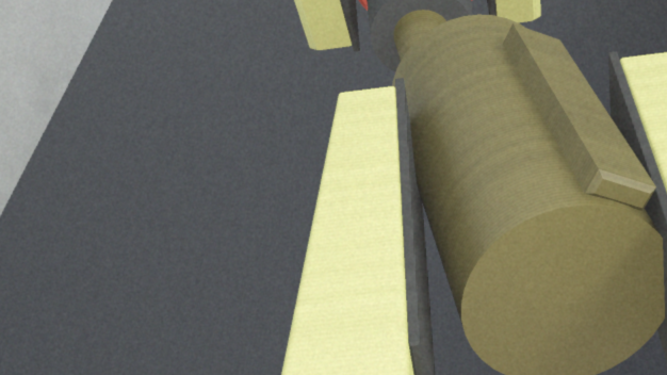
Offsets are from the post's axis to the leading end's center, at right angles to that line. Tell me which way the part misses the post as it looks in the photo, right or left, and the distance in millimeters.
Right, 5.2 millimeters

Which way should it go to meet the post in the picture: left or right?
Left

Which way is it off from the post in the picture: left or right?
Right

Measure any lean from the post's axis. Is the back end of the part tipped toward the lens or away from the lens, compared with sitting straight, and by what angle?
Toward the lens, 4.6°

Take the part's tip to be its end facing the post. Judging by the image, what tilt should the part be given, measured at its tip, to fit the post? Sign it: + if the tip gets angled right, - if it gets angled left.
8.1°

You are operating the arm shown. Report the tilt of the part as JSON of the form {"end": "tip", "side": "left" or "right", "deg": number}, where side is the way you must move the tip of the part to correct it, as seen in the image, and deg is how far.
{"end": "tip", "side": "right", "deg": 8.1}

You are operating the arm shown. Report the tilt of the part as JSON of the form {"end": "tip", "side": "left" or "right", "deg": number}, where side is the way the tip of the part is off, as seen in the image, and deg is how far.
{"end": "tip", "side": "left", "deg": 8.1}
